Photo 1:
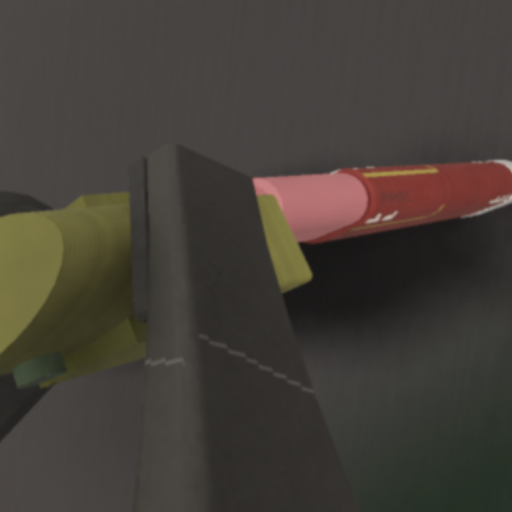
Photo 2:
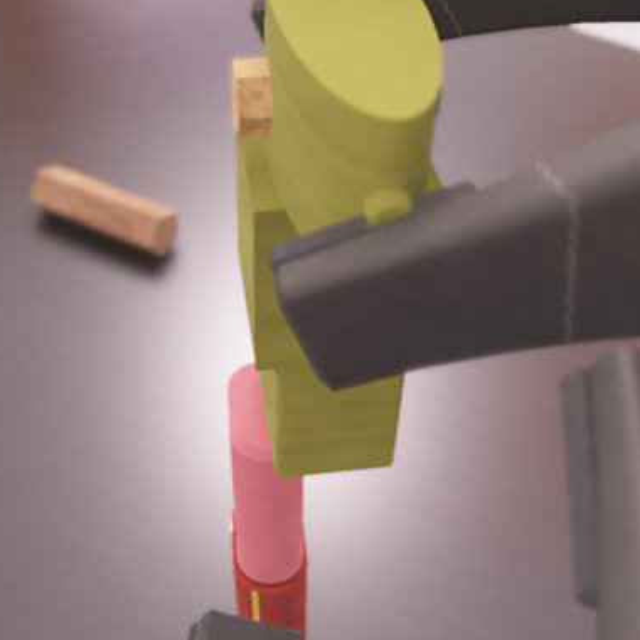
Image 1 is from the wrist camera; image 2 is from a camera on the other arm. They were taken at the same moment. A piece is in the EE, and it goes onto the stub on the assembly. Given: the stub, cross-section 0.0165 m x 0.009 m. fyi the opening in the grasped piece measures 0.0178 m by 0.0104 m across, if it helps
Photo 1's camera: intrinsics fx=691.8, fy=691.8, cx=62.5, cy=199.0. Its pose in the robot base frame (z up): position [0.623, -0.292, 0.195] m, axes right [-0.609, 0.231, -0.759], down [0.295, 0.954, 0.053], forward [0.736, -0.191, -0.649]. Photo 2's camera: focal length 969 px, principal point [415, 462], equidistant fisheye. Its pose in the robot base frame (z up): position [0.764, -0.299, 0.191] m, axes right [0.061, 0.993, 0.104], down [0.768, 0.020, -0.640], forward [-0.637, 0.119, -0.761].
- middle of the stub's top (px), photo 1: [232, 218]
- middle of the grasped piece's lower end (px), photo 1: [239, 262]
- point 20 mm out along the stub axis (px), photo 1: [142, 228]
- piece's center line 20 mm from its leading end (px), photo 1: [149, 279]
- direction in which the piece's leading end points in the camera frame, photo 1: [0.76, -0.05, 0.65]
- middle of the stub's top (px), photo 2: [265, 402]
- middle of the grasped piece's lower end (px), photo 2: [321, 406]
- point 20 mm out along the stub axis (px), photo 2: [264, 271]
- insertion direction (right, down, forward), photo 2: [-0.10, 0.64, 0.76]
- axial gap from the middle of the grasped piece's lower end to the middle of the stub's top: 0 mm
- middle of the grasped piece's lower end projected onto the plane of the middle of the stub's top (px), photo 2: [321, 409]
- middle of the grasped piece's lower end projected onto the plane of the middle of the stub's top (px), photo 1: [240, 262]
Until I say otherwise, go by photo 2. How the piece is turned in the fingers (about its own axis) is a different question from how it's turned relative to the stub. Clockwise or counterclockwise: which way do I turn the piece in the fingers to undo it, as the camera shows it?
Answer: clockwise
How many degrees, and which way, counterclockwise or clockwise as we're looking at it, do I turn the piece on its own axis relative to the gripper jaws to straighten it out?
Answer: 3 degrees clockwise
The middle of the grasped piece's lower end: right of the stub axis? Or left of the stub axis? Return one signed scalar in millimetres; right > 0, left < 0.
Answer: 7
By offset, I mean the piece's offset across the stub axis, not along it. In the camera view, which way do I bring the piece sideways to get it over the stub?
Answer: To the left
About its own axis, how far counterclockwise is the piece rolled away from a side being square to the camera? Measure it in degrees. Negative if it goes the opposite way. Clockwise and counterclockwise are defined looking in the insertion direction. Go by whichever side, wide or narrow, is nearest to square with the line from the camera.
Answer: 11
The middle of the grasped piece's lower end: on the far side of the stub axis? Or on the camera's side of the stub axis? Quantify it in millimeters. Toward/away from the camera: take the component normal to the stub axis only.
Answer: 1 mm to the camera's side
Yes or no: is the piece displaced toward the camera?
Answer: Yes
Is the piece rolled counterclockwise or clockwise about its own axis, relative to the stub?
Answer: counterclockwise
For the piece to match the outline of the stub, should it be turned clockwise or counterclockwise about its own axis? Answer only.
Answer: clockwise
